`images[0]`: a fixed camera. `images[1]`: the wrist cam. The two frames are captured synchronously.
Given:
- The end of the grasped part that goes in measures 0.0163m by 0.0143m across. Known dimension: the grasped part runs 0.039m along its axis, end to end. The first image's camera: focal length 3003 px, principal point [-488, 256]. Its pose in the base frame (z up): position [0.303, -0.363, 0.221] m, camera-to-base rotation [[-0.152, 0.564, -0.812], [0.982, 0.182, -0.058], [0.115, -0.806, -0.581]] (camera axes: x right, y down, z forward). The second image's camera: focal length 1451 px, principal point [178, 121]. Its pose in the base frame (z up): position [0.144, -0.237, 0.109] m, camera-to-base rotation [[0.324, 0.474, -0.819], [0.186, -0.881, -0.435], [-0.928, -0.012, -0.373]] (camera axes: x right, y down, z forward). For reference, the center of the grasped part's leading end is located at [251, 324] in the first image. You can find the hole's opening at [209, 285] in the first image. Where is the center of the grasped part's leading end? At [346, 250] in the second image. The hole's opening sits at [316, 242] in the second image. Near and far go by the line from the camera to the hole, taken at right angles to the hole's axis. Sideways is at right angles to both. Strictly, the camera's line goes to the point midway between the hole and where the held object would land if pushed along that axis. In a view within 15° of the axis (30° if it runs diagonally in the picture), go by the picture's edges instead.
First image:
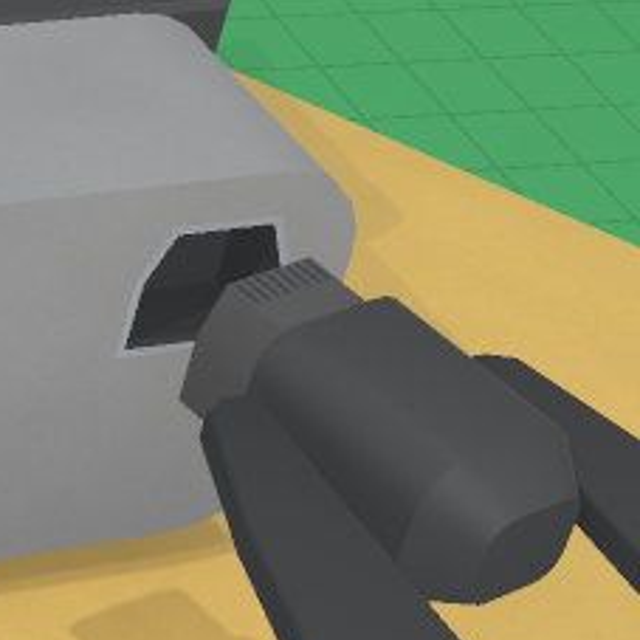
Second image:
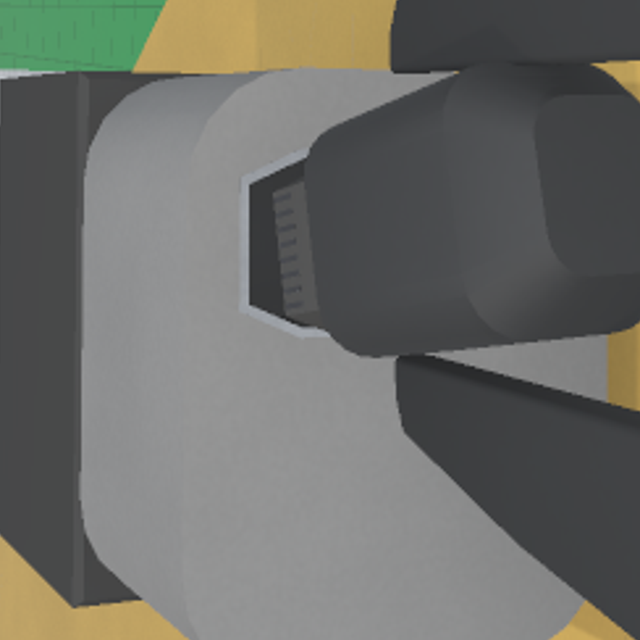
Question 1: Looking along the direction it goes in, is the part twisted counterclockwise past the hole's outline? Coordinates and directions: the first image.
Yes.

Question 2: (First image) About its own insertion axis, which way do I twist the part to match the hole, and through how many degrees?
Clockwise, through 1.7 degrees.

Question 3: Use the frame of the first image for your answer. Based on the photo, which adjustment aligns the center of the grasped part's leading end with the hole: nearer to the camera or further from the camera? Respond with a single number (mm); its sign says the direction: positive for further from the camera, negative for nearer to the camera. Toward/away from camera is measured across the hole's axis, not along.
+0.8

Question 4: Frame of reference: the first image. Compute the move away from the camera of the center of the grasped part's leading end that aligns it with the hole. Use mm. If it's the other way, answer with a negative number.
+0.8

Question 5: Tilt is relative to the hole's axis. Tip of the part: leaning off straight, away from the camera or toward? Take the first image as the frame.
Toward

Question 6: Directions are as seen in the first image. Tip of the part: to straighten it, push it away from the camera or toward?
Away

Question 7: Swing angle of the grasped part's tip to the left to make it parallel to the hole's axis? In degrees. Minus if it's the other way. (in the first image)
-8.3
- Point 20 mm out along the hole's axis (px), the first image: [308, 402]
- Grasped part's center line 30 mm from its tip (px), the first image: [459, 497]
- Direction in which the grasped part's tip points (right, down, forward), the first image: [-0.51, -0.55, 0.66]
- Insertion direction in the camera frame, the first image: [-0.33, -0.58, 0.74]
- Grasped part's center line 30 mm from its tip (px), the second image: [532, 202]
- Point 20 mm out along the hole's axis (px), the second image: [422, 260]
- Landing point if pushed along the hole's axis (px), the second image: [306, 243]
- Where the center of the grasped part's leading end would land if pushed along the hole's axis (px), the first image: [211, 277]
